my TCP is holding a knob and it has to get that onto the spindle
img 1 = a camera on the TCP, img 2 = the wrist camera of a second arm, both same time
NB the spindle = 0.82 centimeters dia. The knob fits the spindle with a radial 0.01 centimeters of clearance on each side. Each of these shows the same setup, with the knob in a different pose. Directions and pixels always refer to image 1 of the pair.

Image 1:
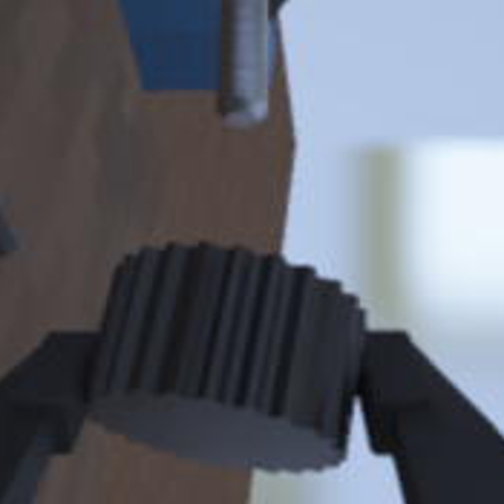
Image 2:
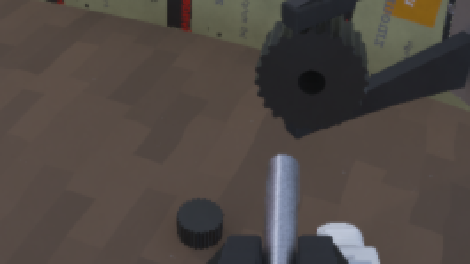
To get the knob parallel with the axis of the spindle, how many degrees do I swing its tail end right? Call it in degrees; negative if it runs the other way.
10
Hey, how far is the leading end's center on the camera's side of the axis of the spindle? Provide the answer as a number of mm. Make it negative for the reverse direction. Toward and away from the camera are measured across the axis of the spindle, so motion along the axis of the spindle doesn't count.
7.9

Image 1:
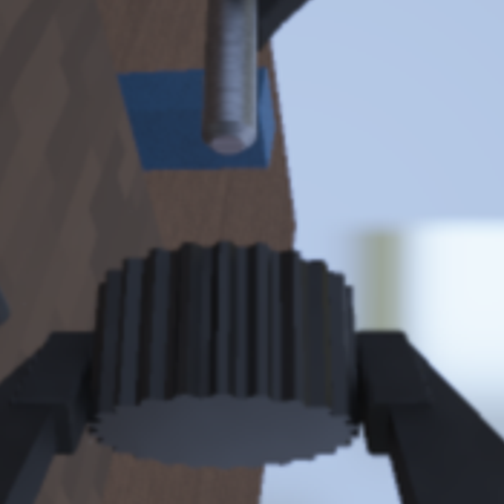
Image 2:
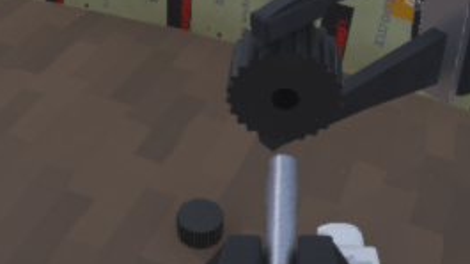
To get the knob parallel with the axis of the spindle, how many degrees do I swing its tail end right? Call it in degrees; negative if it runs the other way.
0
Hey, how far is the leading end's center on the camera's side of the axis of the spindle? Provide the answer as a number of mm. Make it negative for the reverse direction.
0.0

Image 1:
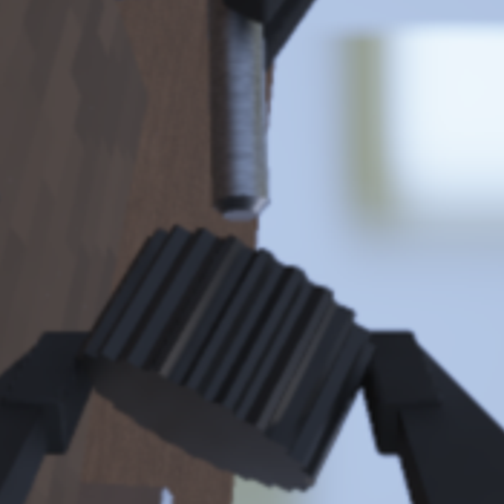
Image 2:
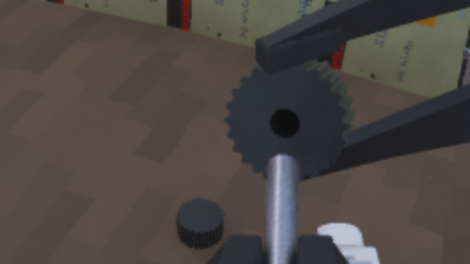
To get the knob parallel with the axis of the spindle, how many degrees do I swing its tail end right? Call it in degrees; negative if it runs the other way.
29
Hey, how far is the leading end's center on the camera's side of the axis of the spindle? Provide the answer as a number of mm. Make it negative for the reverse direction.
0.2

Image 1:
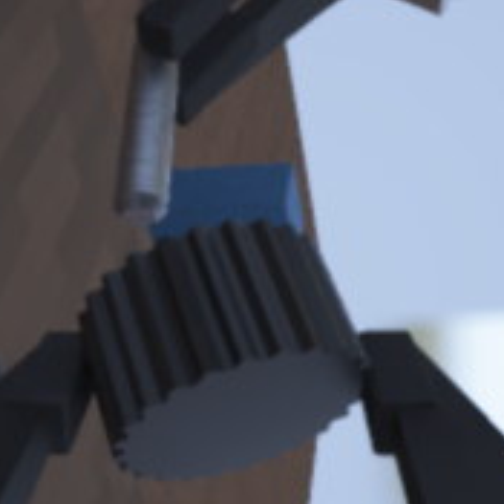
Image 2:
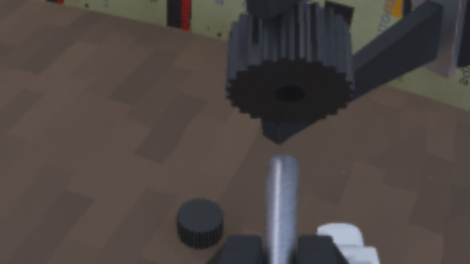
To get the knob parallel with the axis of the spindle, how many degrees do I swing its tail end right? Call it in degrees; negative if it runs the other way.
-19
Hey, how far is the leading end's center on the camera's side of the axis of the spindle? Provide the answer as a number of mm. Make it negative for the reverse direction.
3.4

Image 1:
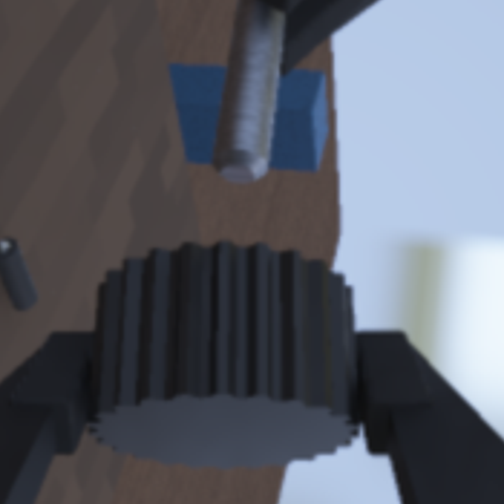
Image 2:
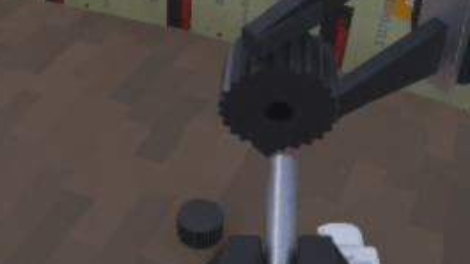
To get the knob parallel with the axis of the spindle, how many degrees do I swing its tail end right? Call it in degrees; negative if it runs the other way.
-6
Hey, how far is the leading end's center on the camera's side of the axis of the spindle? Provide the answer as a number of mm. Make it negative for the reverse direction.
-1.6
